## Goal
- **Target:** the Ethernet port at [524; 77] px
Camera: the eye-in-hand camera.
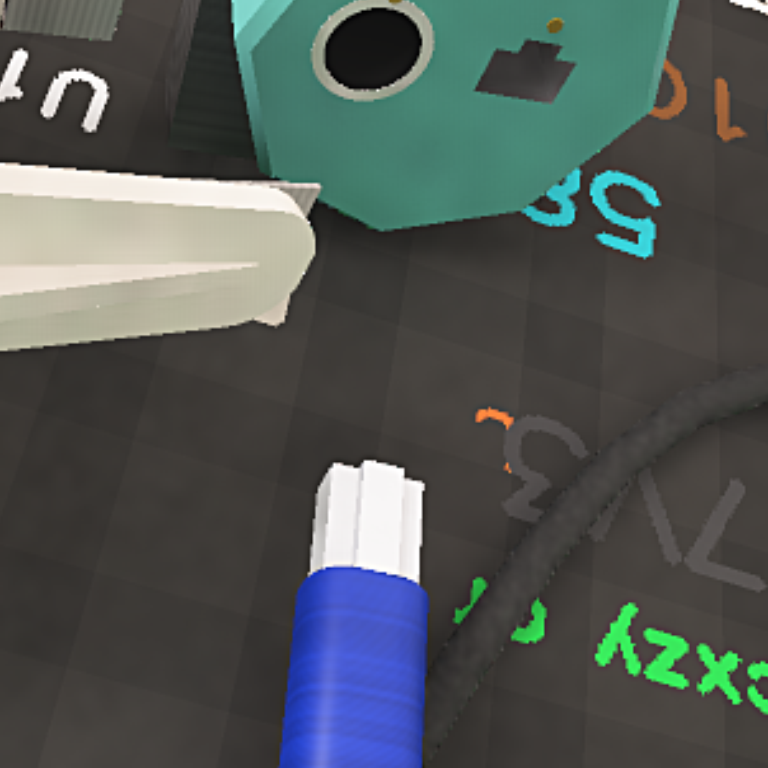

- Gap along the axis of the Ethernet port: 5.79 cm
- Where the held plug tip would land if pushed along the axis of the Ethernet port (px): x=332, y=142
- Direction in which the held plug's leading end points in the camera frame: [0.12, -0.89, 0.45]

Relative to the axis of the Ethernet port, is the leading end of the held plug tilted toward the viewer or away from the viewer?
Away
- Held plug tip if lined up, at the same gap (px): x=602, y=432
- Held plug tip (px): x=369, y=484

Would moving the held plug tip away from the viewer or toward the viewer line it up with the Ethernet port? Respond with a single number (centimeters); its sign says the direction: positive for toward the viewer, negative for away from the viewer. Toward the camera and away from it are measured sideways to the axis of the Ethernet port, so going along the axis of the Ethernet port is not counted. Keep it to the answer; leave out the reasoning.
+0.29

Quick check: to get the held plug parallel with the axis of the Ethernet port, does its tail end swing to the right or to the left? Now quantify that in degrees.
Right, 8°

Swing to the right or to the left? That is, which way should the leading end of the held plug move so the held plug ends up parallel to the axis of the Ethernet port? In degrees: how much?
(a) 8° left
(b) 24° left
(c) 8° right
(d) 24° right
a
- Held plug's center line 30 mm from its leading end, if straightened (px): x=394, y=716
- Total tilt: 9°
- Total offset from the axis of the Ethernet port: 2.81 cm
